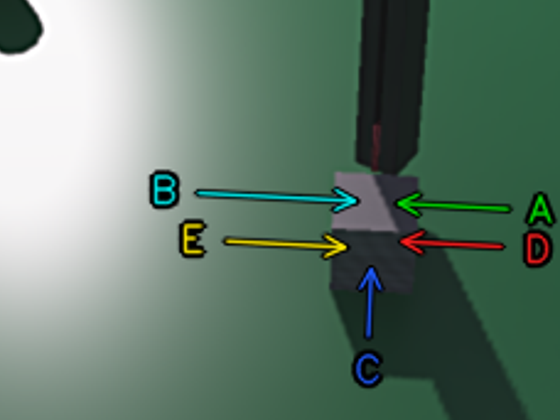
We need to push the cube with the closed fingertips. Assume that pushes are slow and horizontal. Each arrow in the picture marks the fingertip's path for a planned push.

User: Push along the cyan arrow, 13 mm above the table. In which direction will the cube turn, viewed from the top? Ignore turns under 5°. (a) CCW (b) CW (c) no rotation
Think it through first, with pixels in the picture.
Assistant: The push goes from (197, 193) to (354, 201).
In the picture, it goes mostly right.
The center of mass is at (373, 232). Projected to the push's height, it's at (374, 225).
The push's line passes above the center of mass.
Pushing right, above the center of mass, turns it clockwise.
Answer: b
